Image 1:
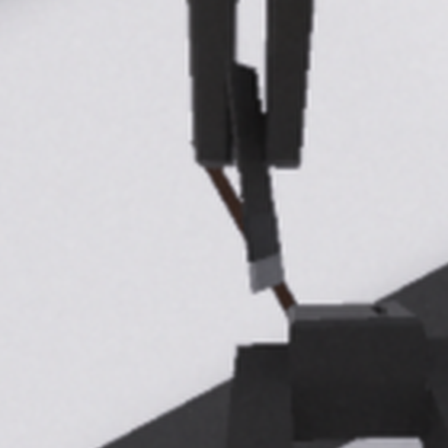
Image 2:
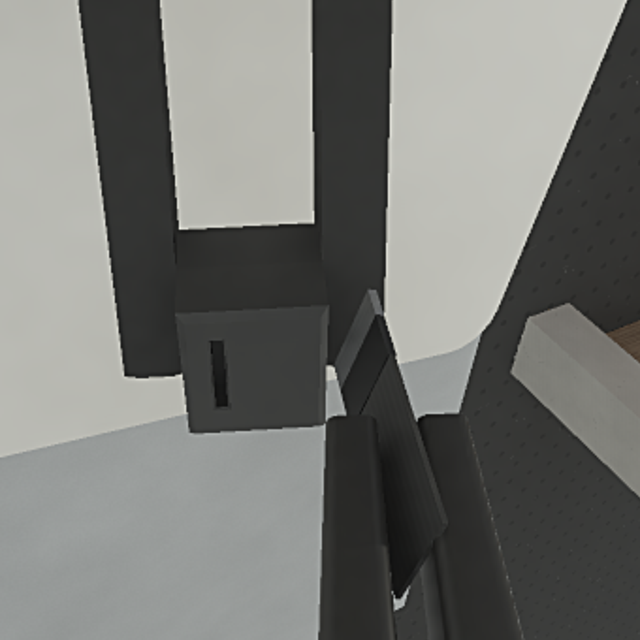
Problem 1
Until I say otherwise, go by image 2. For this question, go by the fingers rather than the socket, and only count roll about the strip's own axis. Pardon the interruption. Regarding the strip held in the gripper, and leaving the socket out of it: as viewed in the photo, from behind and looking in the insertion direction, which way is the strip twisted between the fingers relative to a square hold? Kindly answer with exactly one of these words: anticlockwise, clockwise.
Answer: clockwise

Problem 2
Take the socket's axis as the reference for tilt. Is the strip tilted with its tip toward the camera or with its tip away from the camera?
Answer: It's tilted 2° with its tip away from the camera.

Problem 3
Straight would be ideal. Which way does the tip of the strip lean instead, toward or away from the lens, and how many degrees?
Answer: Away from the lens, 2°

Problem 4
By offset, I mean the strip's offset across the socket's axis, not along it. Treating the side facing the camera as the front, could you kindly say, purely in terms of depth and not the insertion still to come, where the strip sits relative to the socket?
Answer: In front of it

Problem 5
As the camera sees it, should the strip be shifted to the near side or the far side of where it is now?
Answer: the far side

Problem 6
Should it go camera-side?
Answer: No.

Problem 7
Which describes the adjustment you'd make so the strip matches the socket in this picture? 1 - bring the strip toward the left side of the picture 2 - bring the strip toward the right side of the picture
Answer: 1

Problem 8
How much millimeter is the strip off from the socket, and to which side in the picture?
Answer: 16.8 mm to the right

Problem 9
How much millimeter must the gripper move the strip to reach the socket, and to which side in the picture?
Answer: 16.8 mm to the left

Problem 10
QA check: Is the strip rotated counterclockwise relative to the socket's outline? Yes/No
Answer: No

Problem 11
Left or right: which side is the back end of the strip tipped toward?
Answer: Right
